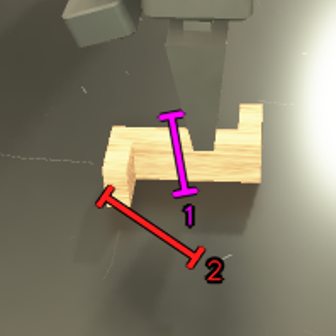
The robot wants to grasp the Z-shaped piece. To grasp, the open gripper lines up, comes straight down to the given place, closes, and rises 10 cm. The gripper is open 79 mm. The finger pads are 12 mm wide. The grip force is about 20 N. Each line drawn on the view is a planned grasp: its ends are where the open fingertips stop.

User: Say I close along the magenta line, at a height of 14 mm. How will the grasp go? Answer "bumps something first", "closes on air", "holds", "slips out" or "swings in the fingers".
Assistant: holds
